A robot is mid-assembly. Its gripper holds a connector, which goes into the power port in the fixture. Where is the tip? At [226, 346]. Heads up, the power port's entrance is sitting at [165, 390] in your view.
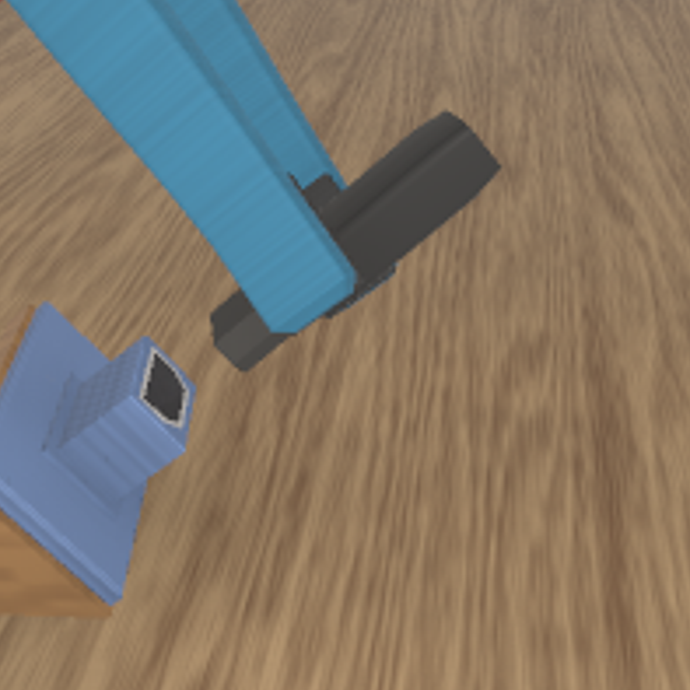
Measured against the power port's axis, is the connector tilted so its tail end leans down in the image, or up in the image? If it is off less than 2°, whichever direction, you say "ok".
up
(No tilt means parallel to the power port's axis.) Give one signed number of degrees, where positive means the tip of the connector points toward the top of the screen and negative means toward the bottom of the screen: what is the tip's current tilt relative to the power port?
-4
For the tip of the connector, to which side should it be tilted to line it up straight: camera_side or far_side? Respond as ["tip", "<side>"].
["tip", "far_side"]
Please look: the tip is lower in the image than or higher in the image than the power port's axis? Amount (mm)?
0 mm
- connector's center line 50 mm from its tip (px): [466, 144]
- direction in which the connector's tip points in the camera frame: [-0.75, 0.63, 0.21]
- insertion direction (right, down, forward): [-0.74, 0.55, 0.39]
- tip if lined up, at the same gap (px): [230, 342]
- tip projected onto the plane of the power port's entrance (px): [161, 394]
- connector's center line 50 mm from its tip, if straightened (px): [477, 160]
